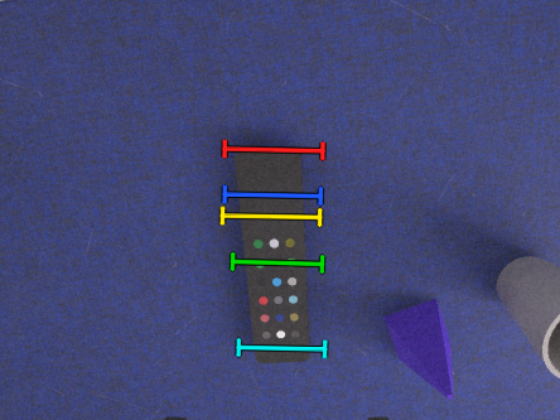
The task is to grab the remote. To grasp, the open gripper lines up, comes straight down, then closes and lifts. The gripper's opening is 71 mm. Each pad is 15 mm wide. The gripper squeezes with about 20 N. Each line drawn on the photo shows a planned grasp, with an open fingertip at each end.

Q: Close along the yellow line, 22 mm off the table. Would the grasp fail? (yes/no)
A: yes
